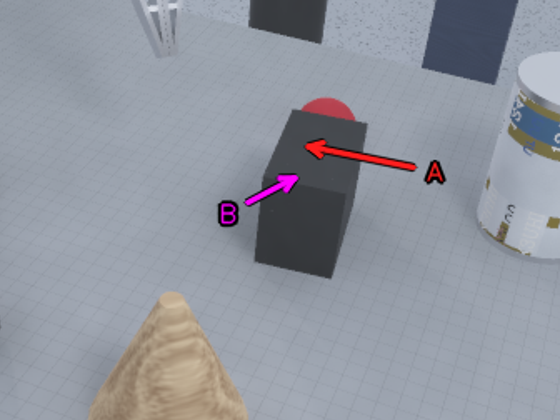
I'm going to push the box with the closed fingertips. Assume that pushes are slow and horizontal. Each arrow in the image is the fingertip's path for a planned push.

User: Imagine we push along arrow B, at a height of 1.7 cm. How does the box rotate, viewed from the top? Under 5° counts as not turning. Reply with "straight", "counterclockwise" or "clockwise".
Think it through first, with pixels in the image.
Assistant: The push goes from (247, 202) to (294, 178).
In the image, it goes mostly right.
The center of mass is at (311, 191). Projected to the push's height, it's at (309, 210).
The push's line passes above the center of mass.
Pushing right, above the center of mass, turns it clockwise.
Answer: clockwise
